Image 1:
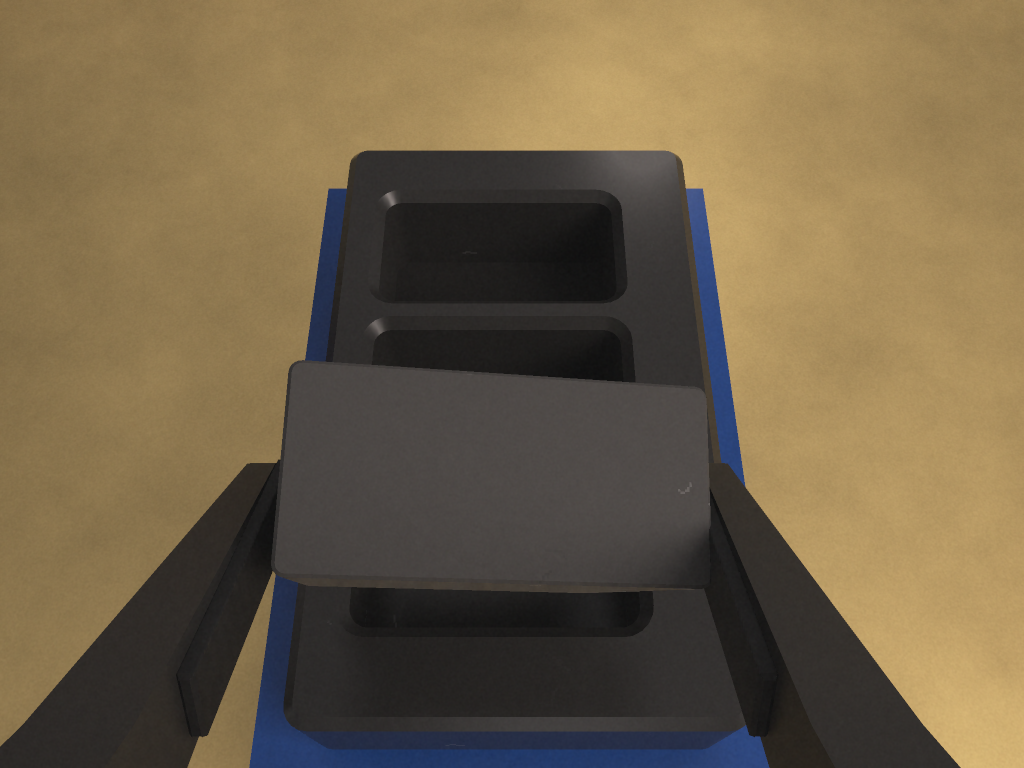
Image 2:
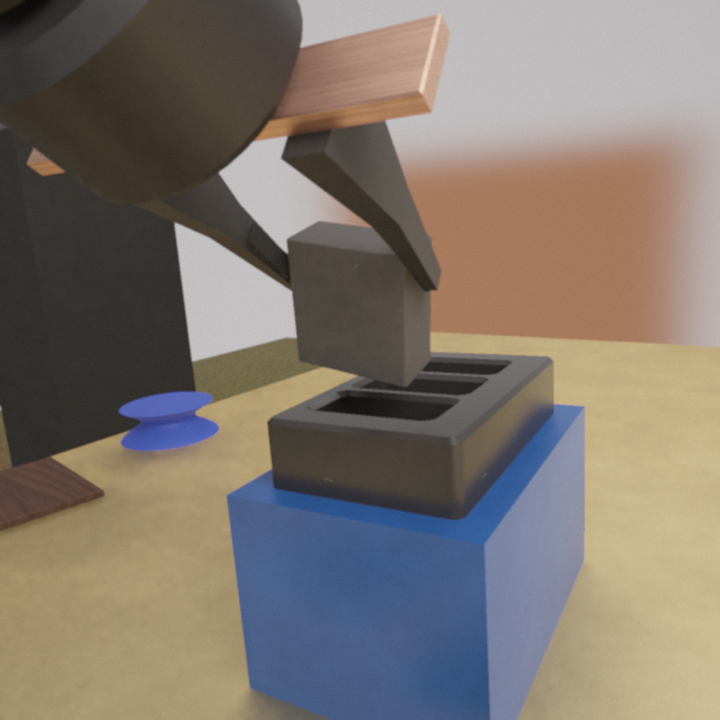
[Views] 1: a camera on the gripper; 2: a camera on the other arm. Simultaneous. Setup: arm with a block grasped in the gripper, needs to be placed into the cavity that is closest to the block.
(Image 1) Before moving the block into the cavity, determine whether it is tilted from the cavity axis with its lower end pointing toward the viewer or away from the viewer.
Away
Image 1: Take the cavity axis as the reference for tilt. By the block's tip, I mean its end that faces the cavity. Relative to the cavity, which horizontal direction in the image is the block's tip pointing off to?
Left
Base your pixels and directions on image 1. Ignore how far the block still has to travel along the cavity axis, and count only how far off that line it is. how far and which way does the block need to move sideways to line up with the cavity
6.1 mm right
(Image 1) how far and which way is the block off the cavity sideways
6.1 mm left
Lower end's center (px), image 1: [453, 518]
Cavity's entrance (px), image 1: [495, 548]
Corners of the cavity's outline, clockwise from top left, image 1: [359, 478], [632, 478], [643, 624], [345, 624]
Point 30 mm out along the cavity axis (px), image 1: [491, 479]
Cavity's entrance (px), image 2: [382, 403]
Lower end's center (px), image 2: [364, 360]
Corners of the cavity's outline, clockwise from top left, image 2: [307, 408], [343, 390], [457, 399], [428, 419]
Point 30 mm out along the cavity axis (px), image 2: [376, 323]
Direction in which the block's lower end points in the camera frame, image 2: [0.04, 0.87, 0.50]
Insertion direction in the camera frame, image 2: [0.07, 0.98, 0.21]
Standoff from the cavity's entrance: 16.2 mm
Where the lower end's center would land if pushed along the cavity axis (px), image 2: [367, 403]
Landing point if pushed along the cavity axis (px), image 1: [459, 551]
